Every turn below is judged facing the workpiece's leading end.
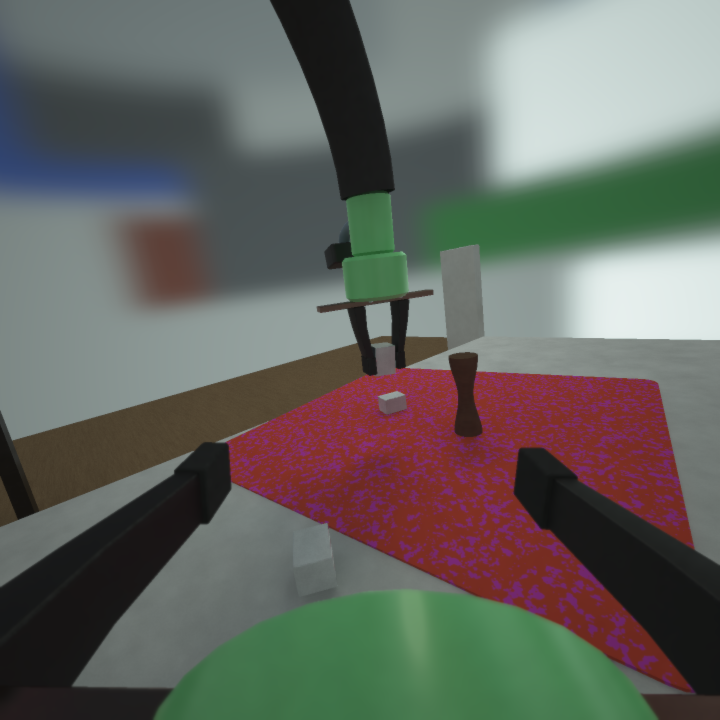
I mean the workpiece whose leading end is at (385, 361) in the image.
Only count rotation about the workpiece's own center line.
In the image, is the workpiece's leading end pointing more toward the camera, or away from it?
Toward
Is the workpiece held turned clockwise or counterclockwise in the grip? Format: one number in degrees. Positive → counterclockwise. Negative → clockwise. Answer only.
-4
